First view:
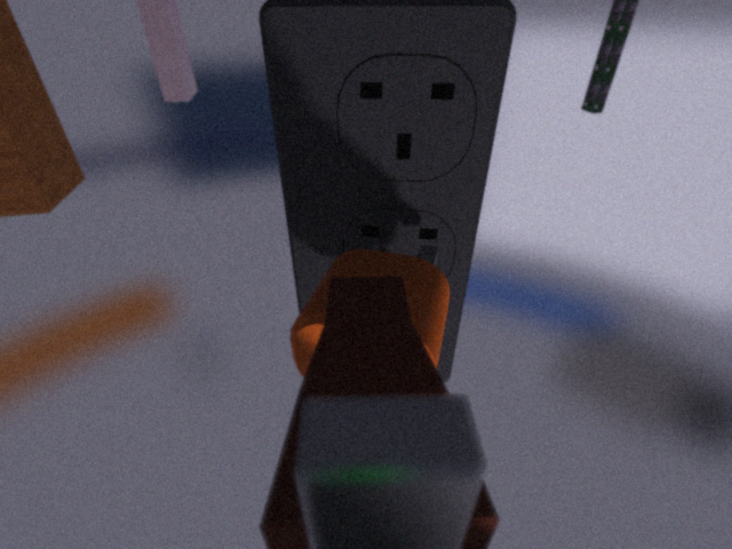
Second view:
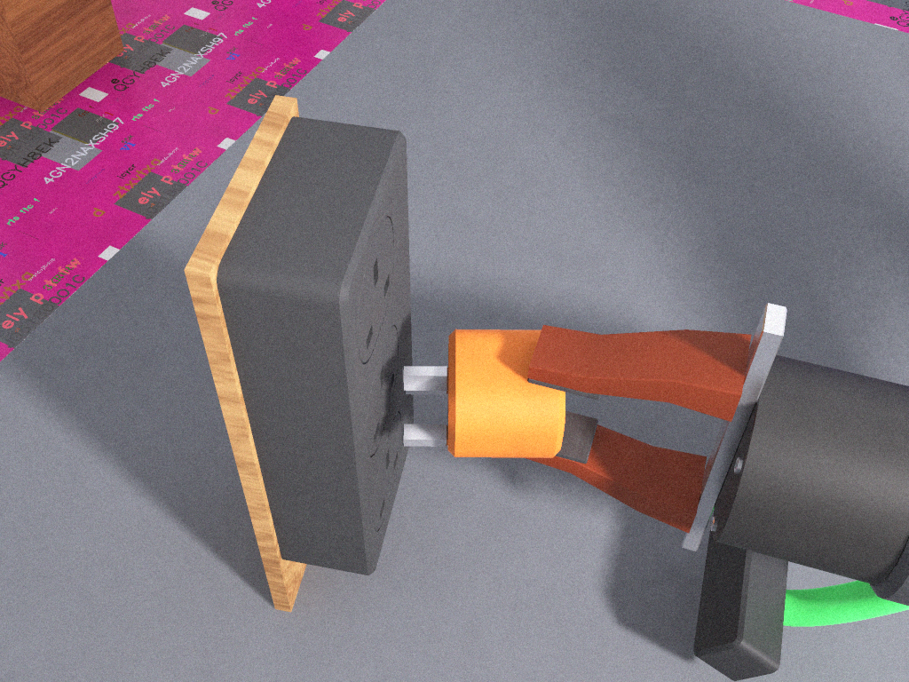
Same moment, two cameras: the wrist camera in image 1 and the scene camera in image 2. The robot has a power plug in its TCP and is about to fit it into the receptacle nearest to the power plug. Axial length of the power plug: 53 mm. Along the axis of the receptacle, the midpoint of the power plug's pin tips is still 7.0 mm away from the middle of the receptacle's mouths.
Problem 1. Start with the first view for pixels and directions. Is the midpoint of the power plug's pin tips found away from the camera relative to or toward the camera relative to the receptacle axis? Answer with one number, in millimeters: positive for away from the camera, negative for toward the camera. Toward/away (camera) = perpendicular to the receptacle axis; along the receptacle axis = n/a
+1
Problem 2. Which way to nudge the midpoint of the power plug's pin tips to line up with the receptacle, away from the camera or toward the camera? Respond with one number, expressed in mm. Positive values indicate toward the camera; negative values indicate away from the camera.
+1
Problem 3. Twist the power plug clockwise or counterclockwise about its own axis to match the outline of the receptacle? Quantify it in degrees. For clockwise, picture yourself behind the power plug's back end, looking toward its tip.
0°
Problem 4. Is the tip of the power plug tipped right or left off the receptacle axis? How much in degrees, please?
11° right
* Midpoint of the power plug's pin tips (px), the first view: [398, 266]
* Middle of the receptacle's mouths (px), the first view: [398, 253]
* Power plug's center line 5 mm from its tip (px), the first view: [395, 273]
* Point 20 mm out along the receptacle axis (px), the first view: [396, 283]
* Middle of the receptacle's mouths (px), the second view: [383, 390]
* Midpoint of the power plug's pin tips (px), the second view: [402, 392]
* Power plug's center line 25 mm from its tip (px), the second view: [476, 392]
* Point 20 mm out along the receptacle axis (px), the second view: [440, 400]
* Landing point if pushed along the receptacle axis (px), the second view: [382, 388]
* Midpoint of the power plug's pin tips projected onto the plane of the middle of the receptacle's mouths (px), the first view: [398, 256]
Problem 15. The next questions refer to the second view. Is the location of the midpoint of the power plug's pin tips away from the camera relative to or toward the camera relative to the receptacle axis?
Toward
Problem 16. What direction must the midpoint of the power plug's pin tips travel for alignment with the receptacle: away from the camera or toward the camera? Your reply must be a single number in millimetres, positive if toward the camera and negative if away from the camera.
-1
